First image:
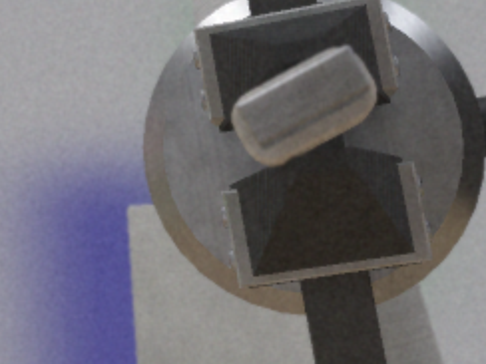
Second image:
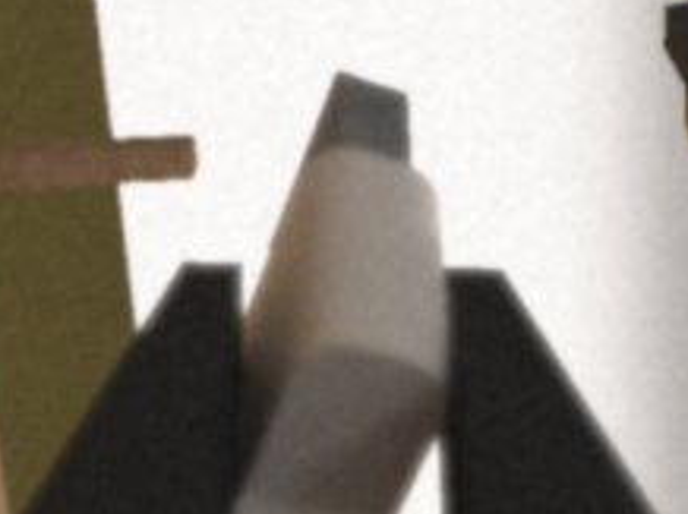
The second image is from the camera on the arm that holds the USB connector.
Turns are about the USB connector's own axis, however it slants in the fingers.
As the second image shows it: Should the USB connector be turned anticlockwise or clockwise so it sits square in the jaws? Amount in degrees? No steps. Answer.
18.5 degrees anticlockwise
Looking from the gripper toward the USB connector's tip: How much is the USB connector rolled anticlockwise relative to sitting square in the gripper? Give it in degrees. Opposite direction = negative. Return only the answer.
-18.5
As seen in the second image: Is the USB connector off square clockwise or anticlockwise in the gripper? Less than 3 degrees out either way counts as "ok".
clockwise
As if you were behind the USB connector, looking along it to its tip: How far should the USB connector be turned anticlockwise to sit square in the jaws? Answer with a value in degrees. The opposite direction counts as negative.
18.5
